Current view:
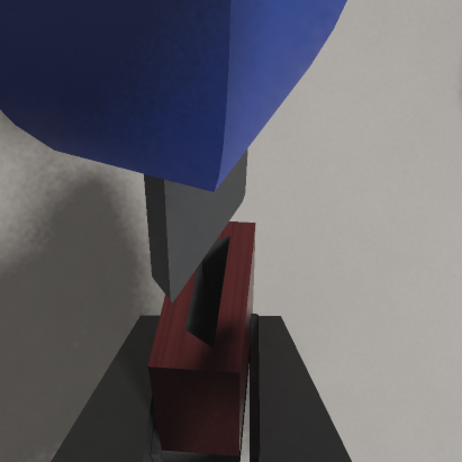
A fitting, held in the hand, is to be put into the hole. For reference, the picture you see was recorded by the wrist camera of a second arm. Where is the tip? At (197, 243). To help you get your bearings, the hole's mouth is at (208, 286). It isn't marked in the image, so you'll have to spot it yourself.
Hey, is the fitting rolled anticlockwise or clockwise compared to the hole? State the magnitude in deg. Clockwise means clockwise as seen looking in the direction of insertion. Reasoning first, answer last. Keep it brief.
Across its tip, its midline runs from (185, 240) to (210, 247)
Matched to the hole, that would run from (183, 242) to (212, 245)
So it's rolled about 17° clockwise
=> 17° clockwise
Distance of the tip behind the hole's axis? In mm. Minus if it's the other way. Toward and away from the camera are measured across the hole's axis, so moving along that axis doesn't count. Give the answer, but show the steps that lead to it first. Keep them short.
Tip at (197, 243), hole at (208, 286)
Gap along the axis ≈ 11.9 mm
Pushed straight in, it lands at (201, 309)
Its miss has a component of 22.6 px toward the viewer
Scale that way ≈ 4.64 px/mm
Offset = 22.6 / 4.64 = 4.9 mm
=> -4.9
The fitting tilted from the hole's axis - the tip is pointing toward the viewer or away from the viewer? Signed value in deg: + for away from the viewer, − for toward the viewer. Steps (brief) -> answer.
If it were straight, the fitting would be seen about 52° from end-on
It's seen about 51° from end-on
Its back end leans 52 - 51 = 1° toward the viewer, so its tip points away from the viewer
=> 1
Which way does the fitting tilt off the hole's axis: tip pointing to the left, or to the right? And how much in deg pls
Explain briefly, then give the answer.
Tip at (197, 243)
20 mm back along its center line: (196, 96)
If it were straight, that would be at (190, 96)
The difference has a component of 6.6 px to the right
At about 9.33 px/mm, that's 6.6 / 9.33 = 0.7 mm
Its back end leans asin(0.7 / 20) = 2° that way, so its tip points to the left
=> 2° left
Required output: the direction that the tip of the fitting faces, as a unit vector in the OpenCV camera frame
[-0.03, 0.69, 0.73]
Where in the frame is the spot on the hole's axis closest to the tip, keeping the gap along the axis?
(205, 221)
